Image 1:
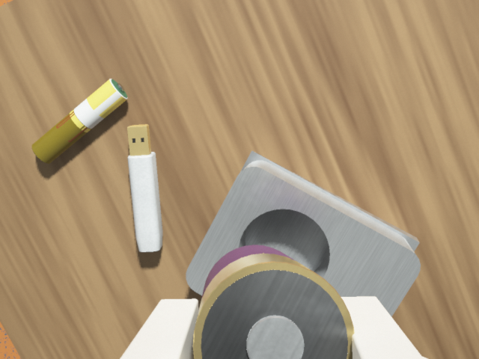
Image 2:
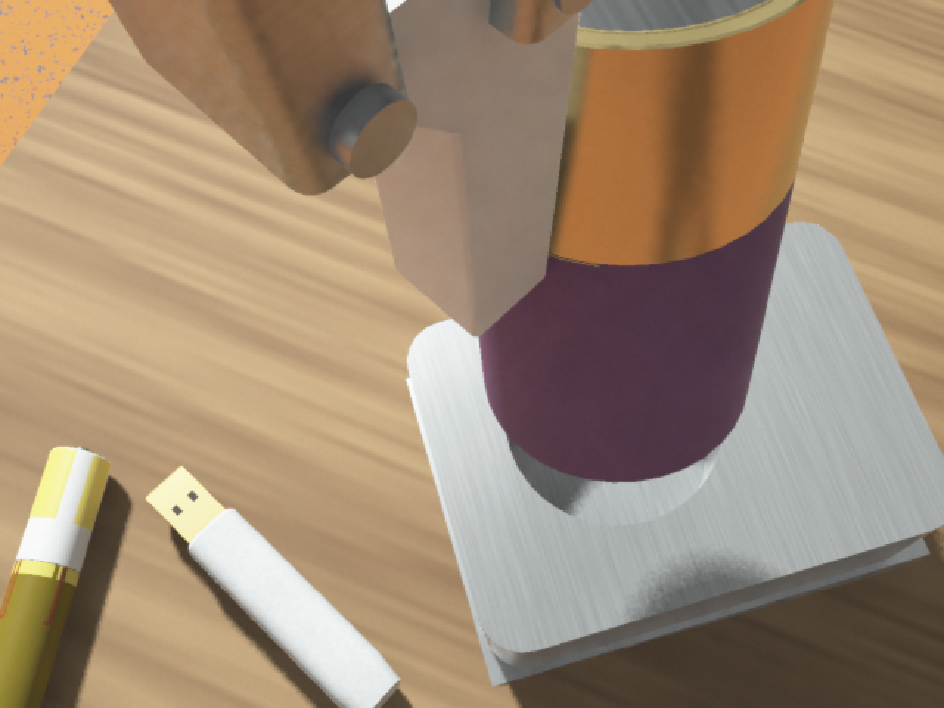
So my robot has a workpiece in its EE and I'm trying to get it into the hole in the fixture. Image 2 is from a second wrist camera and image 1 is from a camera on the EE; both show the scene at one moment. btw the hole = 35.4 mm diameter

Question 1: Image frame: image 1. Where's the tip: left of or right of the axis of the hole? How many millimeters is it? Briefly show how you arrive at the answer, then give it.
Tip at [255, 297], hole at [283, 253]
Gap along the axis ≈ 39.8 mm
Pushed straight in, it lands at [266, 260]
Its miss has a component of 15.4 px left
Scale that way ≈ 2.59 px/mm
Offset = 15.4 / 2.59 = 5.9 mm
Answer: left, 5.9 mm
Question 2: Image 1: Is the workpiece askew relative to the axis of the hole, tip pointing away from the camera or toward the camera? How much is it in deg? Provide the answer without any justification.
away, 14°
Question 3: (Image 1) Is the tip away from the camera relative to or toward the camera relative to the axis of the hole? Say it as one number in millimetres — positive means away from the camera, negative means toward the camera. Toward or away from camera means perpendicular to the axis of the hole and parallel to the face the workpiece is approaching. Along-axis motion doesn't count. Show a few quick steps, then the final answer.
Image 1: tip at [255, 297], hole at [283, 253]
Image 2: tip at [614, 370], hole at [613, 418]
Let g be the gap along the axis, d the offset away from image 1's camera, and s the offset to the right in image 1
s ≈ -6.0 mm
In image 1 it looks 15.2 mm out along the axis: 0.28 g + 0.96 d + 0.05 s = 15.2
In image 2 it looks 5.9 mm out along the axis: 0.32 g - 0.67 d + 0.67 s = 5.9
Solving: g = 40.2 mm, d = 4.4 mm
Answer: 4.4
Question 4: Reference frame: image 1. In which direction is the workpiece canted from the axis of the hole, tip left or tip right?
left
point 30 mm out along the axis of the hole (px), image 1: [278, 278]
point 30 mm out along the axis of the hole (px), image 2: [627, 348]
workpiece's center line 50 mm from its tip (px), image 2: [629, 34]
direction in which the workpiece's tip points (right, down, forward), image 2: [0.08, 0.61, 0.79]
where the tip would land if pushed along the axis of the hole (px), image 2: [598, 459]
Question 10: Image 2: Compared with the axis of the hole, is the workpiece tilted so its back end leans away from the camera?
yes
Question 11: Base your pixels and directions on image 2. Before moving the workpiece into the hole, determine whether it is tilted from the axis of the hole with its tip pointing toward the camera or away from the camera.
toward
